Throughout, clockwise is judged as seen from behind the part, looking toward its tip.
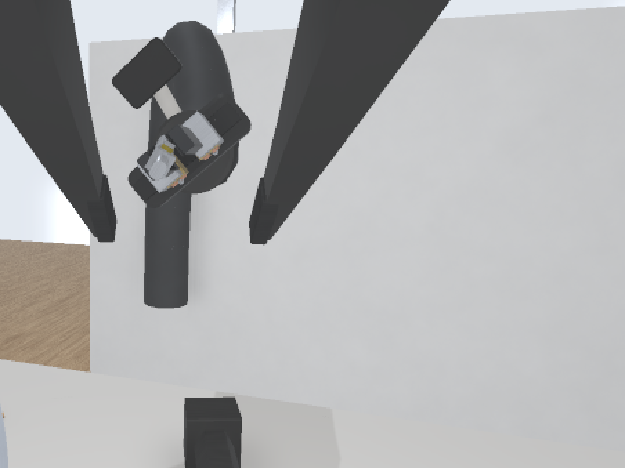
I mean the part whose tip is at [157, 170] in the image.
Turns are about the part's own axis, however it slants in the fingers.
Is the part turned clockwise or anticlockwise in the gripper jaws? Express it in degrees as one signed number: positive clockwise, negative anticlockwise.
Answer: 18
